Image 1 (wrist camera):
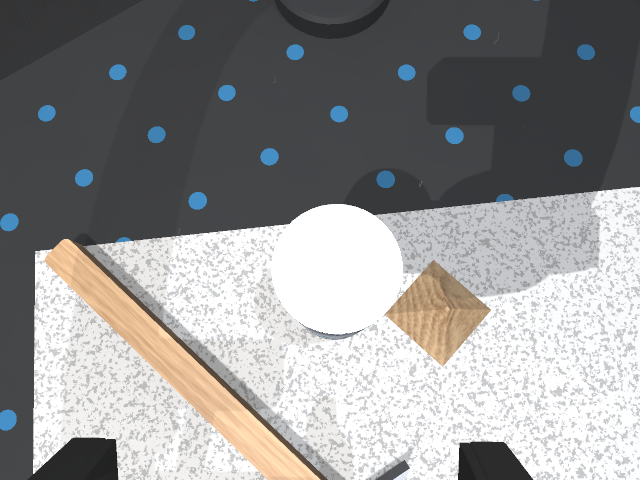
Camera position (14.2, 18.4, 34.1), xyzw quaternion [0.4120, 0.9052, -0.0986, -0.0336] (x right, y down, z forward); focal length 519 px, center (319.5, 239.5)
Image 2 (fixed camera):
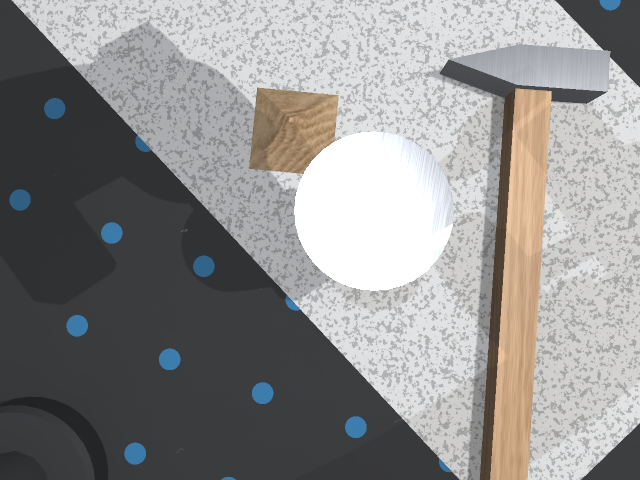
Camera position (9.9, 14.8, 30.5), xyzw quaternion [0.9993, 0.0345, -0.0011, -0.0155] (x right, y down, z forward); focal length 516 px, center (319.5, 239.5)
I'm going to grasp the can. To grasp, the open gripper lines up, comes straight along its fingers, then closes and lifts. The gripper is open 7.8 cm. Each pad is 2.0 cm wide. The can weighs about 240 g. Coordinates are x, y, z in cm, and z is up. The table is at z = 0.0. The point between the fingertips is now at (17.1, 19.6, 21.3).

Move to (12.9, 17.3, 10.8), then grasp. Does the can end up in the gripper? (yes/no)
yes

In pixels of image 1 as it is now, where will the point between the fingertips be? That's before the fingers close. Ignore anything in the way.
(331, 308)
